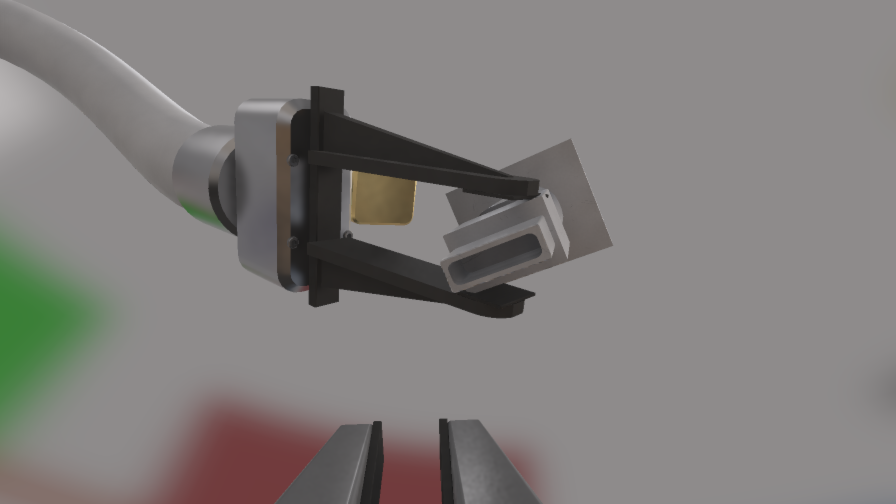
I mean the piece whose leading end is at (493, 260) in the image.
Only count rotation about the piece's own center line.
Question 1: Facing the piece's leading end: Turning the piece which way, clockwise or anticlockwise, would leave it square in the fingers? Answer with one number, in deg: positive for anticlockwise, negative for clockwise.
-29
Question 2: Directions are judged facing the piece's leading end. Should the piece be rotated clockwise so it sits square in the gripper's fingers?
yes
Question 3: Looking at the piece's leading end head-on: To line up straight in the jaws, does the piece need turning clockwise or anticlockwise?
clockwise
